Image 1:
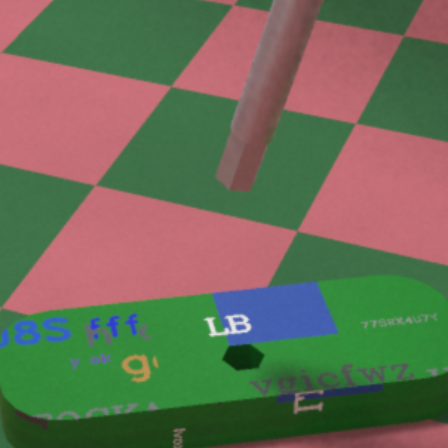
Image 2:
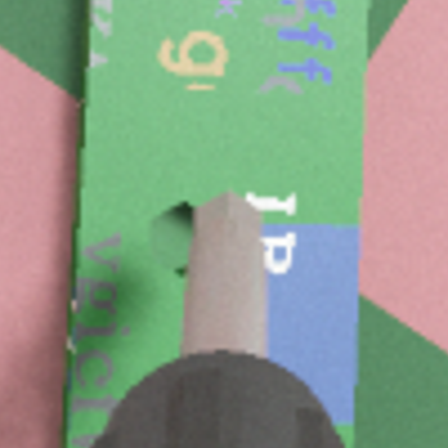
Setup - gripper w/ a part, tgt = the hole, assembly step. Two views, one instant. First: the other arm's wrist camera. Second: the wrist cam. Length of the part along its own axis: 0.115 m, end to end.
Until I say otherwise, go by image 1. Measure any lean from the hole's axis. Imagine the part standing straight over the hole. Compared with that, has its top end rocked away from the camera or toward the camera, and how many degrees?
Toward the camera, 4 degrees.
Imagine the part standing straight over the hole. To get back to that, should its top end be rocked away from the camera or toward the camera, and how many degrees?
Away from the camera, 4 degrees.
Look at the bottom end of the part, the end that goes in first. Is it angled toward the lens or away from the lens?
away
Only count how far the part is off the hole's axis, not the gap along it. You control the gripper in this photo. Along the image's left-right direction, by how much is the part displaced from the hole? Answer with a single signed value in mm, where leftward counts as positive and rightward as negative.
+3 mm
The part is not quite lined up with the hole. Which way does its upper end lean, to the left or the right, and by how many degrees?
To the right, 14°
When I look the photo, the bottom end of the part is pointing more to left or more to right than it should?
left
